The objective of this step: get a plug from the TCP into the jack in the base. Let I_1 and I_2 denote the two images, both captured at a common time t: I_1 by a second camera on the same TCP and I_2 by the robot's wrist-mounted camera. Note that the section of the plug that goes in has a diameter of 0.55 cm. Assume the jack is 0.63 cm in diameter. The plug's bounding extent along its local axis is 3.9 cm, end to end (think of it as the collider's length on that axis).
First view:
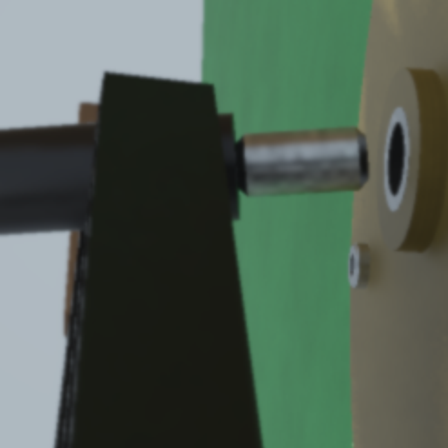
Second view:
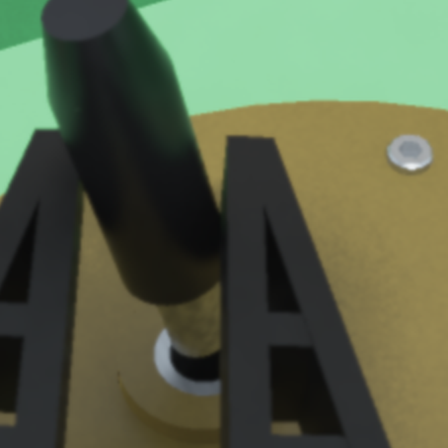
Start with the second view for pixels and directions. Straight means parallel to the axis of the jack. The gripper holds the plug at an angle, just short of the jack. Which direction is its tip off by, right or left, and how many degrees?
Right, 10 degrees
